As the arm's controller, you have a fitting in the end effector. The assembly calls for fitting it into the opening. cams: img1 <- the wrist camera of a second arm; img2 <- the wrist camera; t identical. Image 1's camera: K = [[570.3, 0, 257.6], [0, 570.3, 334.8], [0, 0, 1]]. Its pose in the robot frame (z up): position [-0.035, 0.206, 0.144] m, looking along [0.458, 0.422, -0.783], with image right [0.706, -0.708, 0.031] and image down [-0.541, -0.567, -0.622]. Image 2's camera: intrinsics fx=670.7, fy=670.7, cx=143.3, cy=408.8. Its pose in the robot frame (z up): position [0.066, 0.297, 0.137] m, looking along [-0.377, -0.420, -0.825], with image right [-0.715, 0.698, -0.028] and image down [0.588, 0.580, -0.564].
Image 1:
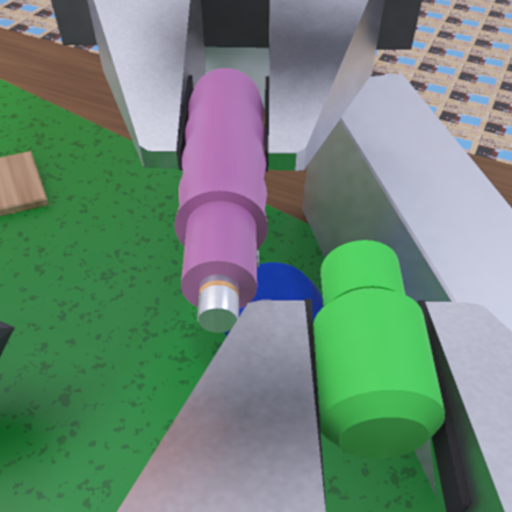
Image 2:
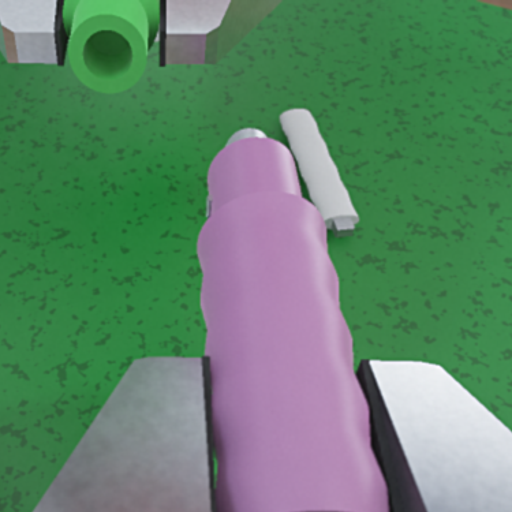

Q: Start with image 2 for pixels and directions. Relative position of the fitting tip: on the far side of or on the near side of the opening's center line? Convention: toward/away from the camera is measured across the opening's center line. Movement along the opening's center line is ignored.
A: far side
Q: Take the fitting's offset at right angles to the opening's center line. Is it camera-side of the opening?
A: No.
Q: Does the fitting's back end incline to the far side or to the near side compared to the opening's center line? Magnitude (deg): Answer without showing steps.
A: 0°
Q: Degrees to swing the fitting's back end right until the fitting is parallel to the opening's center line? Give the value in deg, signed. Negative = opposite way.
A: -1
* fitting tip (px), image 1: [217, 320]
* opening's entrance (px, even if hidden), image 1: [359, 268]
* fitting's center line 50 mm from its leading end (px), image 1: [225, 125]
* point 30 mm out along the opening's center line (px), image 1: [340, 133]
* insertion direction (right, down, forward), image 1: [-0.01, 0.79, -0.61]
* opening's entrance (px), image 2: [107, 55]
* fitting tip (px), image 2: [246, 147]
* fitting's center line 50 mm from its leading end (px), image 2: [292, 460]
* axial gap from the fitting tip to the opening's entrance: 1.0 mm
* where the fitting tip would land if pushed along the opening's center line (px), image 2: [246, 143]
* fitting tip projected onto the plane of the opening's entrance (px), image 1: [217, 325]
